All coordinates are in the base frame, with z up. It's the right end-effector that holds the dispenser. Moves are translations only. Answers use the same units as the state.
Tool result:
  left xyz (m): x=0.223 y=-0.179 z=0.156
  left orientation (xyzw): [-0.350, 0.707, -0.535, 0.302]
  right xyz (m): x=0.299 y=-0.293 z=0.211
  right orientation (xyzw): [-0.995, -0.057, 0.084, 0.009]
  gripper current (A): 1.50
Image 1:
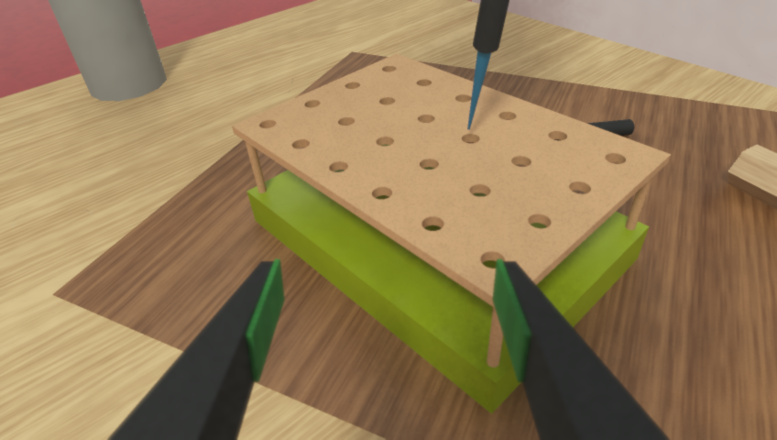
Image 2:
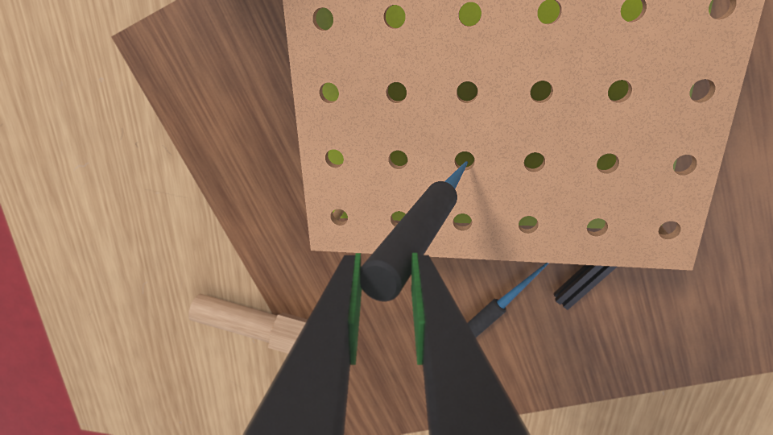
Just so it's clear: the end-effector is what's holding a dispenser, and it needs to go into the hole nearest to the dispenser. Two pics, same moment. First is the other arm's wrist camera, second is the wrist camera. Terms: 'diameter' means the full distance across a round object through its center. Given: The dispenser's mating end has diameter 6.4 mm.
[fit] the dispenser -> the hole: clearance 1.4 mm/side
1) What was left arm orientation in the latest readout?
[-0.350, 0.707, -0.535, 0.302]

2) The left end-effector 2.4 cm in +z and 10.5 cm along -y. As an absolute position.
x=0.223 y=-0.284 z=0.180
